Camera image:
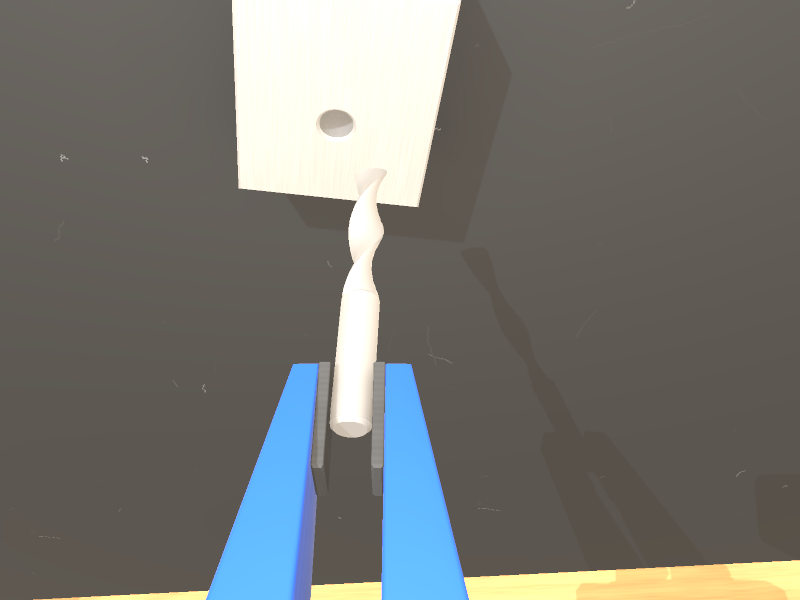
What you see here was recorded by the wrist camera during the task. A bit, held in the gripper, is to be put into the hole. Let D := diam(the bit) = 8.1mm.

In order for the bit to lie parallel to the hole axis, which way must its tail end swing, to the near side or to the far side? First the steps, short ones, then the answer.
Leading end at [370, 174]
50 mm back along its center line: [356, 348]
If it were straight, that would be at [362, 341]
The difference has a component of 7.7 px to the far side
At about 2.98 px/mm, that's 7.7 / 2.98 = 2.6 mm
Its tail end leans asin(2.6 / 50) = 3° that way, so its leading end points to the near side
Answer: Near side

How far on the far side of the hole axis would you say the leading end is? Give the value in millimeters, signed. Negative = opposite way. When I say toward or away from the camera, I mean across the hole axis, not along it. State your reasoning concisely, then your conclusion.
Leading end at [370, 174], hole at [336, 125]
Gap along the axis ≈ 18.7 mm
Pushed straight in, it lands at [373, 125]
Its miss has a component of 3.9 px to the near side
Scale that way ≈ 3.18 px/mm
Offset = 3.9 / 3.18 = 1.2 mm
Answer: -1.2

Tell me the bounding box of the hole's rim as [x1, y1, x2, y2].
[319, 111, 353, 139]

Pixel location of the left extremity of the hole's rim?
[319, 124]

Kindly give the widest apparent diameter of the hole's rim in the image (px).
34 px

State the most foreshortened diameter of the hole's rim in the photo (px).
27 px

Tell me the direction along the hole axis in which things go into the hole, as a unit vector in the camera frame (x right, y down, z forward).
[0.01, -0.77, 0.64]

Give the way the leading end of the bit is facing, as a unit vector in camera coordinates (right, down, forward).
[0.03, -0.80, 0.60]

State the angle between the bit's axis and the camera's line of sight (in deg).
44 degrees

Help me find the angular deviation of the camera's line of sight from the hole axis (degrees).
38 degrees

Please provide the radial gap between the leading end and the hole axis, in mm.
9.5 mm
